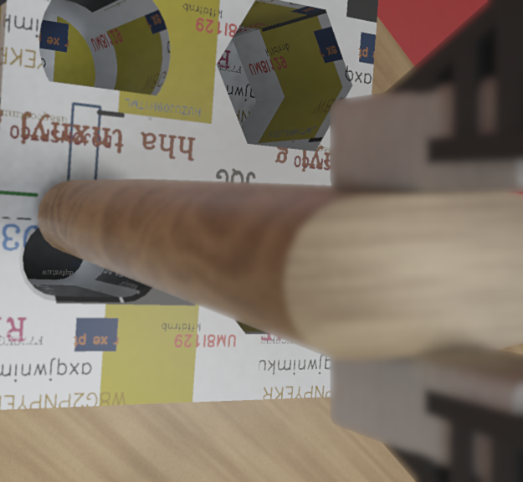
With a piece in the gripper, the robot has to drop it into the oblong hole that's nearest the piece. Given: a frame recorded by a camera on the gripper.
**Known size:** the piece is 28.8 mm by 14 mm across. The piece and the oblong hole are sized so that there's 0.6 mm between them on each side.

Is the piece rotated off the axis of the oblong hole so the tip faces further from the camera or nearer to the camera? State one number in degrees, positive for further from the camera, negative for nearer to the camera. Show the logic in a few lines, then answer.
If it were straight, the piece would be seen about 25° from end-on
It's seen about 17° from end-on
Its rear end leans 25 - 17 = 8° nearer to the camera, so its tip points further from the camera
=> 8
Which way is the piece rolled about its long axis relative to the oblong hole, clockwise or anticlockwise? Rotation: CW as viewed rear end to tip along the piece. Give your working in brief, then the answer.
Across its tip, its midline runs from x=109, y=179 to x=109, y=250
Matched to the oblong hole, that would run from x=112, y=179 to x=106, y=250
So it's rolled about 5° anticlockwise
=> Anticlockwise
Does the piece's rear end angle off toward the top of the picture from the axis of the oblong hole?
No
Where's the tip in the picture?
x=109, y=215
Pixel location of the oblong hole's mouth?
x=93, y=260
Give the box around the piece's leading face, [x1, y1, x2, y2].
[38, 178, 176, 252]
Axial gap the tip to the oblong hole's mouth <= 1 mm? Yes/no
No
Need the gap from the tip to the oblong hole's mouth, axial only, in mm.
7.1
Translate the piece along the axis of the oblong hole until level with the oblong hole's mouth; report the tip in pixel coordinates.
x=94, y=214
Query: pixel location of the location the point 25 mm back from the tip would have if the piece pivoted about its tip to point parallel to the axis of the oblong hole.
x=172, y=219
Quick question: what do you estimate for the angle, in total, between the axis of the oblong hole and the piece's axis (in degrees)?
8
